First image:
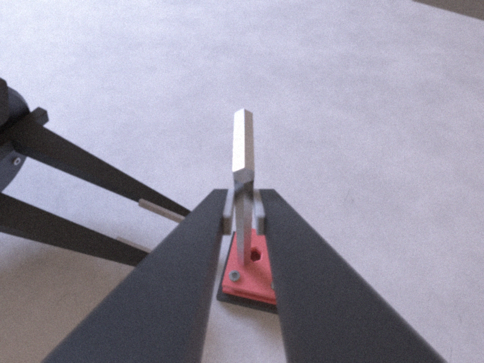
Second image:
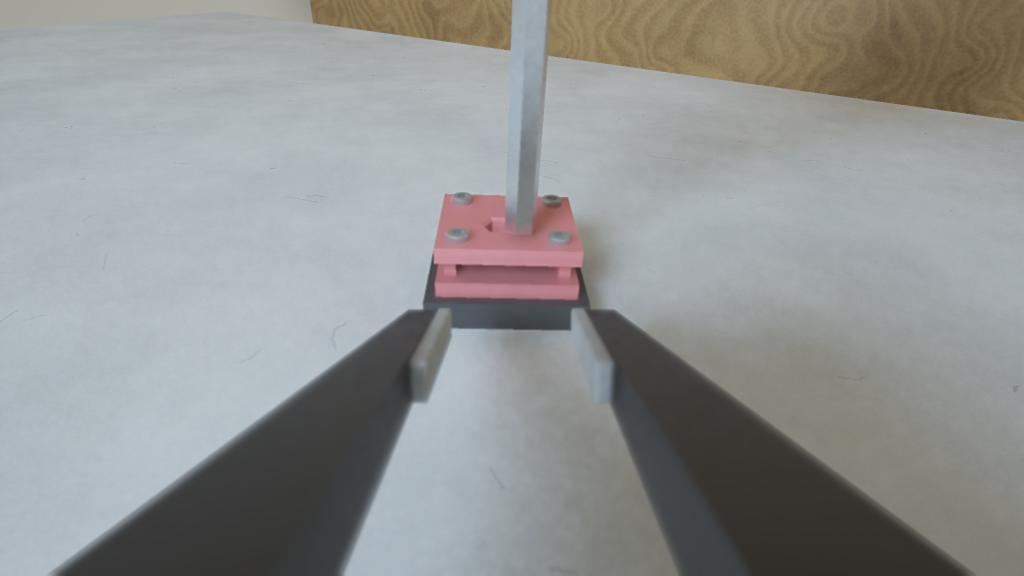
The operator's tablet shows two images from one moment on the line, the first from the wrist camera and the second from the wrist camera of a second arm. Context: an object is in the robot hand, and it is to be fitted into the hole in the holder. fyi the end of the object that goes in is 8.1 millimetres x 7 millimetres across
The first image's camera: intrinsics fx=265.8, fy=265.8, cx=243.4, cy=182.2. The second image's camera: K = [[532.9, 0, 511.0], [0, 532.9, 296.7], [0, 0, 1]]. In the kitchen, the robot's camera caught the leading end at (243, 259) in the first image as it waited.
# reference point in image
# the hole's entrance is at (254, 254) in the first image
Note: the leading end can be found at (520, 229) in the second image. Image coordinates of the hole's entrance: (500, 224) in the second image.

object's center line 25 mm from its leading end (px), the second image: (525, 133)
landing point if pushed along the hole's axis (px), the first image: (243, 260)
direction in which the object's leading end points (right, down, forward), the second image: [-0.04, 0.81, 0.59]
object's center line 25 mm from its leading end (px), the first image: (243, 238)
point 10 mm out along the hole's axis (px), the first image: (256, 246)
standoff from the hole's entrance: 1.4 mm
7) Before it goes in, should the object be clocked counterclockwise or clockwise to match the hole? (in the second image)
clockwise
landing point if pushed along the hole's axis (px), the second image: (519, 234)
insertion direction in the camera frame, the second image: [-0.04, 0.83, 0.55]
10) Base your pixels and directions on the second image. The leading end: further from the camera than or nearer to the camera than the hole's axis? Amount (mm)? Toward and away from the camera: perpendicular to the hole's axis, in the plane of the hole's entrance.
5.3 mm nearer
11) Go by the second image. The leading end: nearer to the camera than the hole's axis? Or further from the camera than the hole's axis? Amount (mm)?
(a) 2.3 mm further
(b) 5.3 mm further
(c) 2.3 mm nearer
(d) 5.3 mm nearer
d
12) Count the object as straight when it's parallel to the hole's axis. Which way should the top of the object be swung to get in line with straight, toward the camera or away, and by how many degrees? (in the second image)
Away from the camera, 3°
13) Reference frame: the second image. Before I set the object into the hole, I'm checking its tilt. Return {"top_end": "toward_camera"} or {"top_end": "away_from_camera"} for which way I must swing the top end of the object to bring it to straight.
{"top_end": "away_from_camera"}
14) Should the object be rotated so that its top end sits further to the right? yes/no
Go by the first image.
yes
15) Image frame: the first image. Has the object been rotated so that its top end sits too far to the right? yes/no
no
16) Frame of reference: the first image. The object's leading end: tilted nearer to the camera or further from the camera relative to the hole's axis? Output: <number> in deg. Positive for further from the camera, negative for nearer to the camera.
0
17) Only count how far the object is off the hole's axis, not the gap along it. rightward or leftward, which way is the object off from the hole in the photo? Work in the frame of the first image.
leftward
